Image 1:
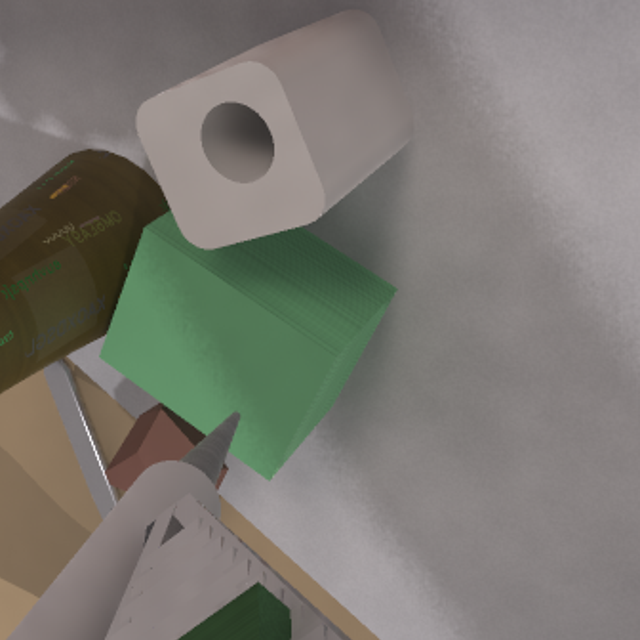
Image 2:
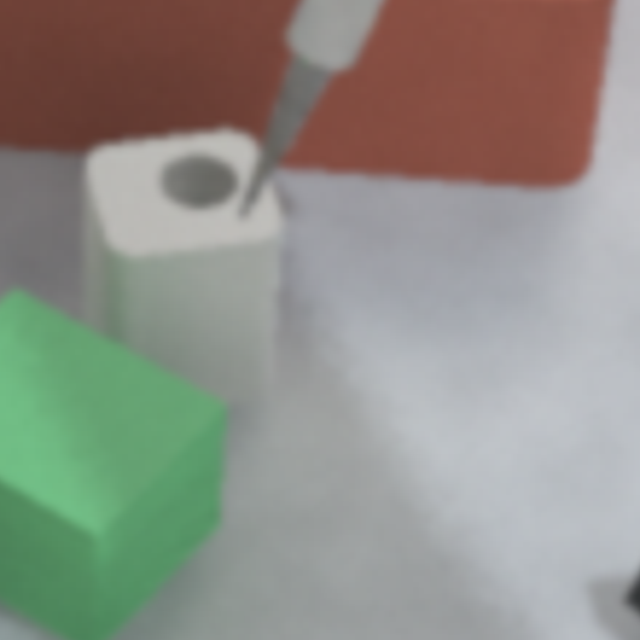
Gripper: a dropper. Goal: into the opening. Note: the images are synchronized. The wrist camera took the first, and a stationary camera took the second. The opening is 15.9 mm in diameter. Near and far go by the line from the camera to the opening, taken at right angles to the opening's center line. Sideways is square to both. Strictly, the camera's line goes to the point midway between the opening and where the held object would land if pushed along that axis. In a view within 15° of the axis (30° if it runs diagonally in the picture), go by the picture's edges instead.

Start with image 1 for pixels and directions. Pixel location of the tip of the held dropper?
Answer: (236, 416)
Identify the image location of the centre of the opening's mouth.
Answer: (236, 143)
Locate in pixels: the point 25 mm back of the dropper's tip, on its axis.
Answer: (199, 470)
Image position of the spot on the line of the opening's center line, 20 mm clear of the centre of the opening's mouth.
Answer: (179, 179)
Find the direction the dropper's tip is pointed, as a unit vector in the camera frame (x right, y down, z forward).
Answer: [0.22, -0.16, 0.96]
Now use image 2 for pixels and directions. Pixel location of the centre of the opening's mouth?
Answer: (198, 181)
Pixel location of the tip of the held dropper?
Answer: (242, 216)
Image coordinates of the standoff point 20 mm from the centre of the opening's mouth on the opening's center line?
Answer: (202, 105)
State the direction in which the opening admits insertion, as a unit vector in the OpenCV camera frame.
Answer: [-0.02, 0.78, 0.63]
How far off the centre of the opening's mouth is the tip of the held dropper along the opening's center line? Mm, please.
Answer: 29.1 mm
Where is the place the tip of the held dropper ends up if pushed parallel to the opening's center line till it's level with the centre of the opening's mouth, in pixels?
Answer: (235, 328)
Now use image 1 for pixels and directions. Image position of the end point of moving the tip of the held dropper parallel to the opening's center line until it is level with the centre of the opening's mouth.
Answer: (310, 339)
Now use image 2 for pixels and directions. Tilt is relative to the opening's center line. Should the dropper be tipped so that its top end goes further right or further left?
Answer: left
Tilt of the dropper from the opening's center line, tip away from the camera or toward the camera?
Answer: Toward
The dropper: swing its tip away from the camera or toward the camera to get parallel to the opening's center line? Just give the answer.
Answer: Away
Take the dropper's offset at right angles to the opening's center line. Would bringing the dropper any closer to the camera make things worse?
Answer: Yes
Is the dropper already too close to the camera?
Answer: Yes
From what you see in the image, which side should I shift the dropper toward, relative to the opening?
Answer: The left
